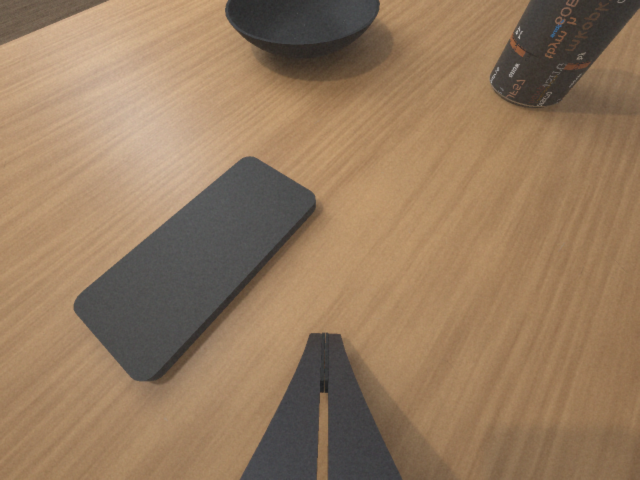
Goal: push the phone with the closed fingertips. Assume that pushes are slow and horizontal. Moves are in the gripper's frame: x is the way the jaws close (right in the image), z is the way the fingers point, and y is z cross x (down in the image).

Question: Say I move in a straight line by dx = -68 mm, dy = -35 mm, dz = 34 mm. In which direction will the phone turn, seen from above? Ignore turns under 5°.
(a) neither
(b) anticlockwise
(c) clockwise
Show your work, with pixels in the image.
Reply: The push goes from [325, 337] to [220, 255].
In the image, it goes mostly left.
The center of mass is at [209, 248].
The push's line passes through the center of mass.
Pushing left, through the center of mass, slides it with almost no turn.
Answer: a
